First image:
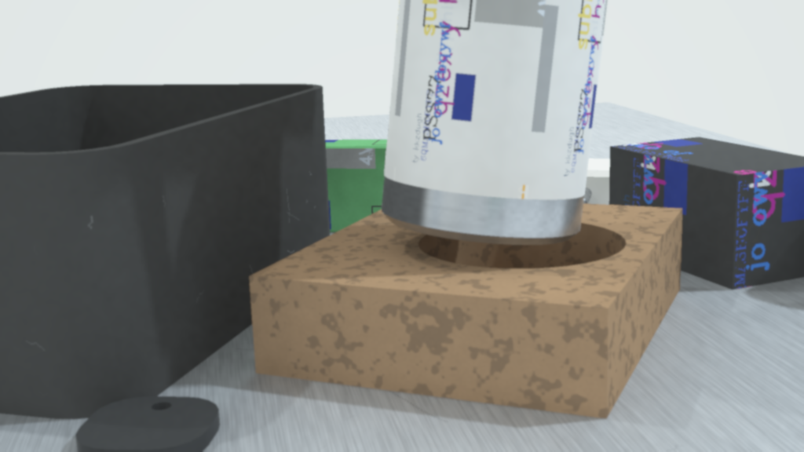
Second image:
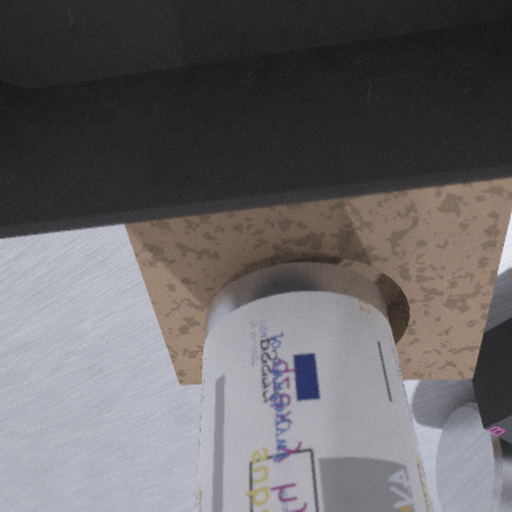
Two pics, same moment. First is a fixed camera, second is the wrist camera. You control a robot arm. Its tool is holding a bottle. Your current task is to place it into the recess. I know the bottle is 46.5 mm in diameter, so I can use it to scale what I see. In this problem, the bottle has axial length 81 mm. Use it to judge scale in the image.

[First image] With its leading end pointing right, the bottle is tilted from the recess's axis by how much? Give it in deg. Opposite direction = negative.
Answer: -6.6

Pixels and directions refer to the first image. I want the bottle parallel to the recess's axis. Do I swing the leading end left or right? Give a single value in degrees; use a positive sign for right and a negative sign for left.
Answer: 6.6

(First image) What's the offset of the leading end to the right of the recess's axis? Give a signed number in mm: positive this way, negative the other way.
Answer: -9.8

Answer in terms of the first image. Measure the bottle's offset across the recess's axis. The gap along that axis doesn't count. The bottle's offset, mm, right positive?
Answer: -9.8 mm

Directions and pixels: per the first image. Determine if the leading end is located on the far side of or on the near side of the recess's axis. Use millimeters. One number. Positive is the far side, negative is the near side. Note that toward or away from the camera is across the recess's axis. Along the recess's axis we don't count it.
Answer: -3.5

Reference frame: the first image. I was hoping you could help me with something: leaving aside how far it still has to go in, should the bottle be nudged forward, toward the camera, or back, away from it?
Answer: back

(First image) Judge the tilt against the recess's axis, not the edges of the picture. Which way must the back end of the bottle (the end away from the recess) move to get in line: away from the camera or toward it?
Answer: Toward it

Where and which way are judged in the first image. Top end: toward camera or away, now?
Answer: away

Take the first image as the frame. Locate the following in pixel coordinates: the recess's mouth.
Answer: (521, 241)

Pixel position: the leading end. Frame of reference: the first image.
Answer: (479, 226)

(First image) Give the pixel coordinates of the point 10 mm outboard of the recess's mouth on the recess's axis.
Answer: (520, 200)

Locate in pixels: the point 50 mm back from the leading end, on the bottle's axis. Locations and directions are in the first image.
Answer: (501, 9)

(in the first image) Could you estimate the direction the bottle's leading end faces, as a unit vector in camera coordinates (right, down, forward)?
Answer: [-0.09, 0.98, 0.16]

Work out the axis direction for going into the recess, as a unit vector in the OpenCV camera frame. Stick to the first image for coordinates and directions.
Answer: [0.03, 0.97, 0.23]

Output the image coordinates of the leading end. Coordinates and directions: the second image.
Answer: (296, 313)

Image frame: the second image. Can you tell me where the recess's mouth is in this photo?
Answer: (321, 319)

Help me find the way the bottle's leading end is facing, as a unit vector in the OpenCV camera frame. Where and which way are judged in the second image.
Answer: [-0.11, -0.69, 0.72]

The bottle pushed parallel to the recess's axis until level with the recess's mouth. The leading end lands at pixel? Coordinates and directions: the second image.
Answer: (296, 300)

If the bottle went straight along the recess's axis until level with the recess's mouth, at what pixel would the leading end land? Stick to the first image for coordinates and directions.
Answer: (479, 245)
